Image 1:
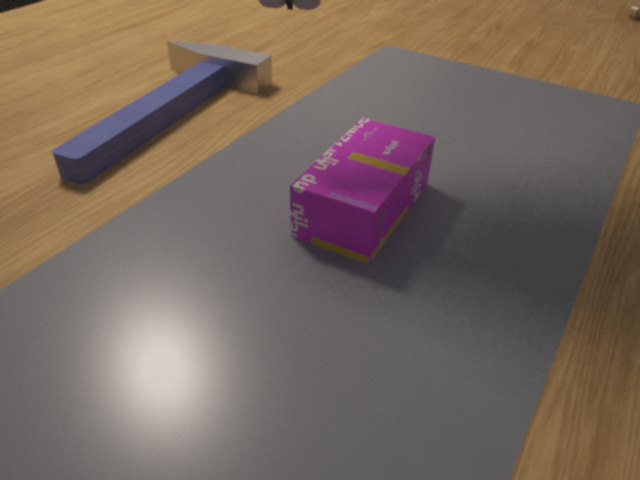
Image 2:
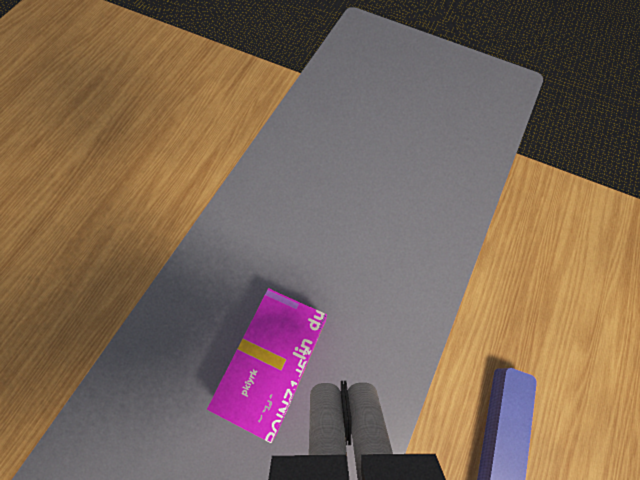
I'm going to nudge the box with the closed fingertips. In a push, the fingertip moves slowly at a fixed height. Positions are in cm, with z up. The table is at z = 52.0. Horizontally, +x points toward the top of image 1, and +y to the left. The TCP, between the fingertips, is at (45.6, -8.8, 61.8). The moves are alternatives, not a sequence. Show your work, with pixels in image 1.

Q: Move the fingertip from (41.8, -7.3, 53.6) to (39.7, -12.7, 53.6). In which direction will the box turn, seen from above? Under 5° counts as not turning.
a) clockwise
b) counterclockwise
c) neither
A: Center of mass: (365, 184)
Path: (257, 201) to (370, 229)
Looking along the push, its line passes 3.7 cm right of the center of mass.
Pushing on the right turns it counterclockwise.
Answer: b

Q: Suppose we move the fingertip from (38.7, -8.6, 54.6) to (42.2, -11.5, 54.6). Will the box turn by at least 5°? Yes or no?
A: Center of mass: (365, 184)
Path: (280, 225) to (343, 183)
The line of the push goes through the center of mass.
That leaves almost no lever to turn it.
Answer: No

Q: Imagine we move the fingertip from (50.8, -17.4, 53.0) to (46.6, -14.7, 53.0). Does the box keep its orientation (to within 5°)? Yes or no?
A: Center of mass: (365, 184)
Path: (430, 130) to (394, 164)
Looking along the push, its line passes 0.1 cm left of the center of mass.
That leaves almost no lever to turn it.
Answer: Yes
